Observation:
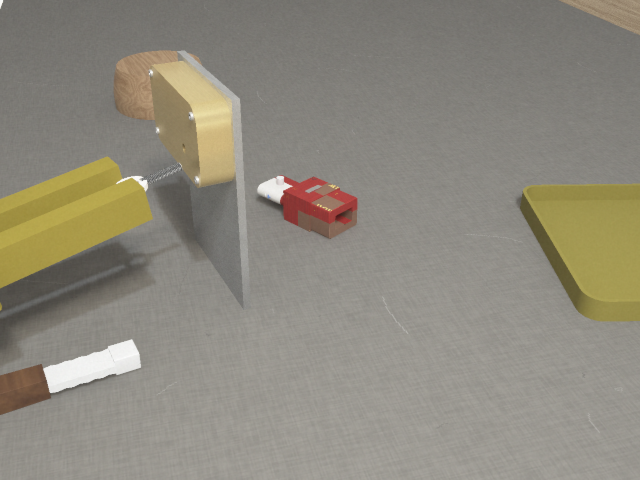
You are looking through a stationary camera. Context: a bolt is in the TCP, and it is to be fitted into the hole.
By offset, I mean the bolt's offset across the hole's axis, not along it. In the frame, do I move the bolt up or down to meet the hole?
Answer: up
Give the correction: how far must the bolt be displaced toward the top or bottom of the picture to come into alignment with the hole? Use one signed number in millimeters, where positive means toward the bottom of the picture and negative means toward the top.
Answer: -9 mm
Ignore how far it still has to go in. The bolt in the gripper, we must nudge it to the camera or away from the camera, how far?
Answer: To the camera, 4 mm.
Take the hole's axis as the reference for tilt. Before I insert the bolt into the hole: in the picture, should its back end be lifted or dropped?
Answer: Lifted
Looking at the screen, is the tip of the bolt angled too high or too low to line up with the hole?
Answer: Too high
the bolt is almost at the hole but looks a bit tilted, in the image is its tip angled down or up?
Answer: its tip is angled up.
